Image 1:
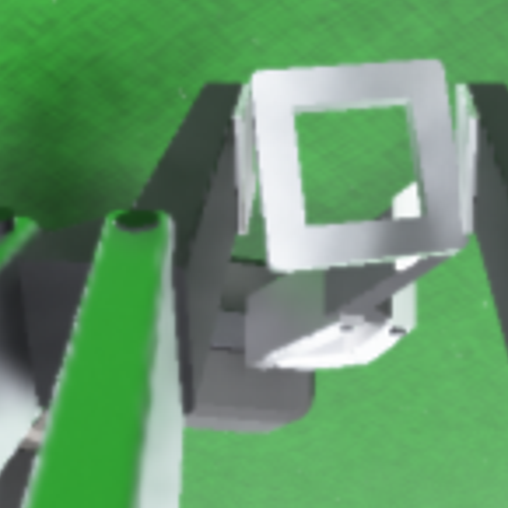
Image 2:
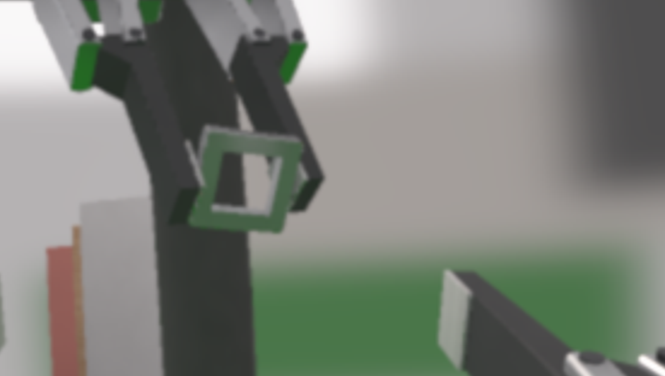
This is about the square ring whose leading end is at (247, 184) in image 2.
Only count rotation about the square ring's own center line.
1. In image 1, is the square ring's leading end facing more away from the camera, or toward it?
Away
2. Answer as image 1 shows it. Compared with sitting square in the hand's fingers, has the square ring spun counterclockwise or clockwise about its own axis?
Counterclockwise
